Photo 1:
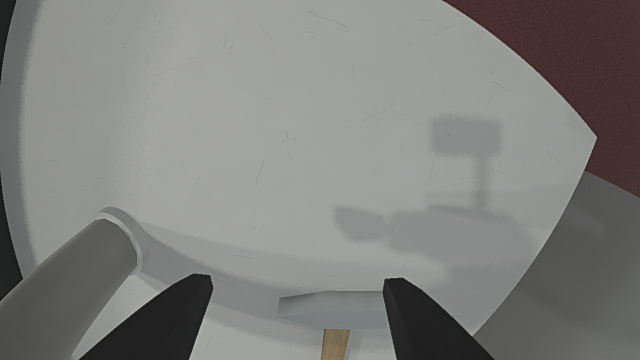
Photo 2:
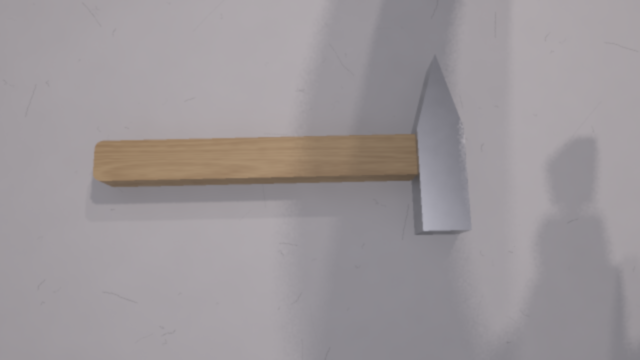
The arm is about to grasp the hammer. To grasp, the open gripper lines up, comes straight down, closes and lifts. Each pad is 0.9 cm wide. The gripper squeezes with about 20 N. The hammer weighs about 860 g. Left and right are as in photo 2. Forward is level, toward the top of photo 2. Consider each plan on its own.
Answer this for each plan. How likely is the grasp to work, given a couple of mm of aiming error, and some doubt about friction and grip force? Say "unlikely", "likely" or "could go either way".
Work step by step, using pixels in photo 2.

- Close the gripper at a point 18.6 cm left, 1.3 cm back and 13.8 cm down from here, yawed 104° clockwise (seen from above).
Open fingertips: [329, 107] and [433, 124]
Their height above the table: 0.7 cm
Way in: a finger hits the hammer at [440, 118].
Answer: unlikely

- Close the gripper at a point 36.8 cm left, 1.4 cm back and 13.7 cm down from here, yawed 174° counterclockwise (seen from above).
Open fingertips: [127, 167] and [138, 67]
Their height above the table: 0.8 cm
Way in: a finger hits the hammer at [124, 163].
Answer: unlikely
